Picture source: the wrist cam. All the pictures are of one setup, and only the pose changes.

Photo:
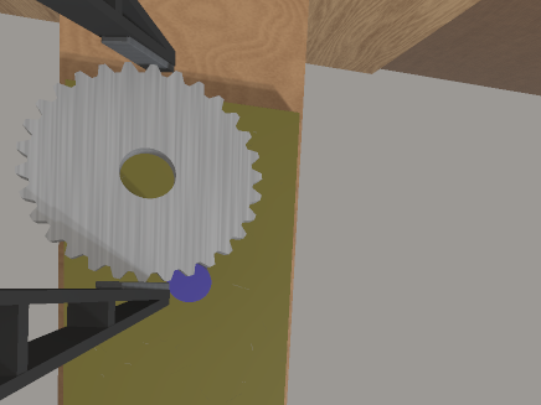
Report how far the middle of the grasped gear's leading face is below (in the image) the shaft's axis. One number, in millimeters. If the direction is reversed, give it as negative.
-31.0

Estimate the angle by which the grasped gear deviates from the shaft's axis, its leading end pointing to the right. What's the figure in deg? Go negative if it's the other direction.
-3
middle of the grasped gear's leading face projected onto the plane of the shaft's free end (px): (148, 177)

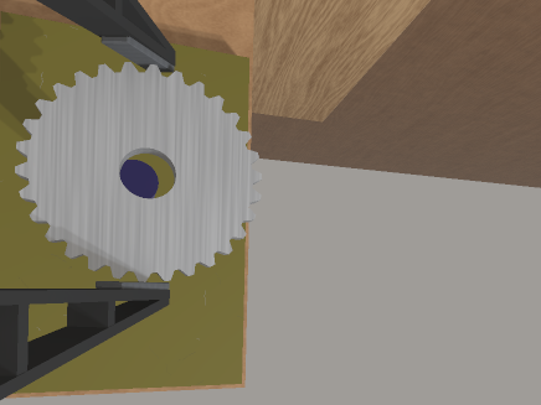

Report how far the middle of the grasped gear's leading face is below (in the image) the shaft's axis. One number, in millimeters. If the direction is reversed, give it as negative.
+0.3

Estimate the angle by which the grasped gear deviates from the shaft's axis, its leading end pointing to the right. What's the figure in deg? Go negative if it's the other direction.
+1
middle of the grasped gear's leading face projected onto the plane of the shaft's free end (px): (146, 182)

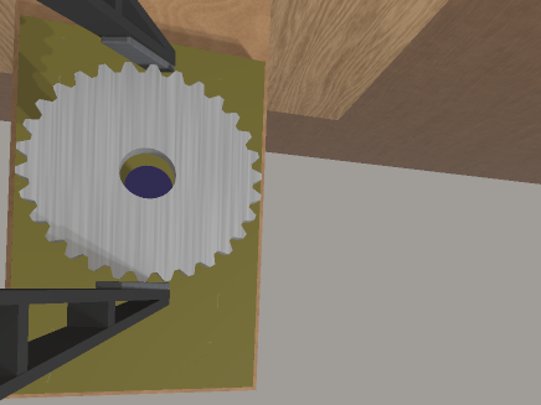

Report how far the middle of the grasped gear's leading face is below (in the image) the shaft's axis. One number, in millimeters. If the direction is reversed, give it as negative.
-1.4

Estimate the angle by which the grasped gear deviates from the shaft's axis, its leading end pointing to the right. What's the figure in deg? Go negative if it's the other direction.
0
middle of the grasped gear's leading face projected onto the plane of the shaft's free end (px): (146, 182)

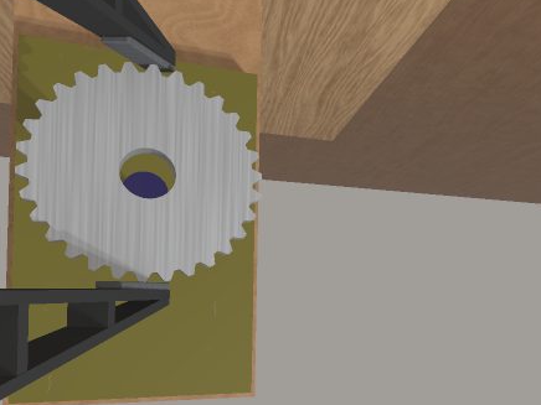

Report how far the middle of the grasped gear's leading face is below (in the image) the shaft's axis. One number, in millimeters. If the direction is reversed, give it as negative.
-1.5

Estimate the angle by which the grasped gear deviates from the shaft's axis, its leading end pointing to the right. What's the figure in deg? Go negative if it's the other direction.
0
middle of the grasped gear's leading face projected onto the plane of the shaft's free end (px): (146, 187)

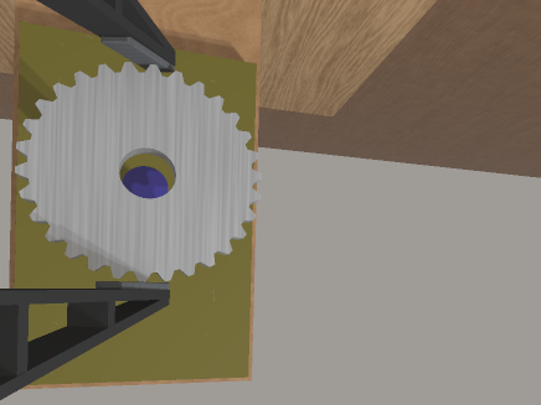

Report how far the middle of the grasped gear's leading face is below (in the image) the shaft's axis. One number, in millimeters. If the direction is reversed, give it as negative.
0.0

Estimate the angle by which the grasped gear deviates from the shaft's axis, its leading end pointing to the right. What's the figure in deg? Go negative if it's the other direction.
0
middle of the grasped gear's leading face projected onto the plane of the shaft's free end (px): (146, 186)

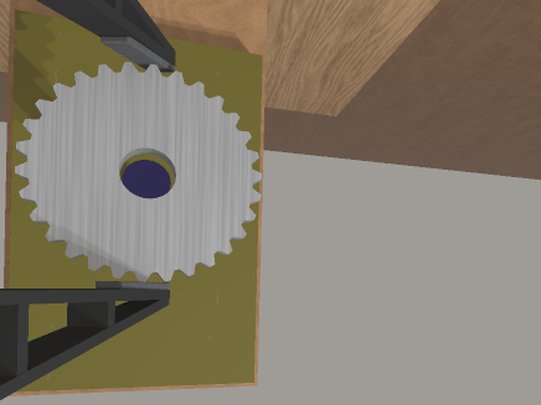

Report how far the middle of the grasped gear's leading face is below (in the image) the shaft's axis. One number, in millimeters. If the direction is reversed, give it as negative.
0.0

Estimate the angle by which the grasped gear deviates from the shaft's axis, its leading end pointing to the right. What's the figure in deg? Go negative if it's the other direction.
0
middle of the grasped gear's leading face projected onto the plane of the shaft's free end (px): (146, 181)

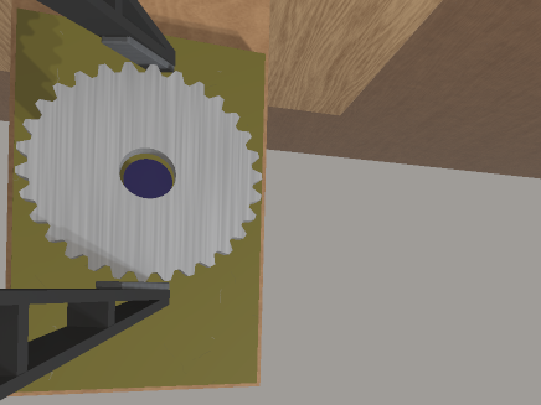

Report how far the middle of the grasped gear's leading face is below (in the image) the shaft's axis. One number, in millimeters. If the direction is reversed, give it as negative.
0.0

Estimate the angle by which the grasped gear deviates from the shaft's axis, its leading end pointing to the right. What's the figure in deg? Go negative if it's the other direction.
0
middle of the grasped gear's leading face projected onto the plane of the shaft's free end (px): (147, 180)

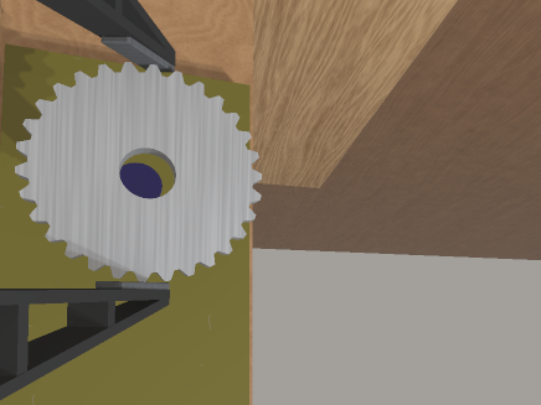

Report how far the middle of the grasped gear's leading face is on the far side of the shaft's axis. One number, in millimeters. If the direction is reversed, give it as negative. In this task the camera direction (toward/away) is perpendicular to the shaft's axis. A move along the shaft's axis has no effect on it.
+0.4

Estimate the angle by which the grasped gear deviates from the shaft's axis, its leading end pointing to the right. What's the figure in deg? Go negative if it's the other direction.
0
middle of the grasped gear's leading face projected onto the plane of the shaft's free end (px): (146, 184)
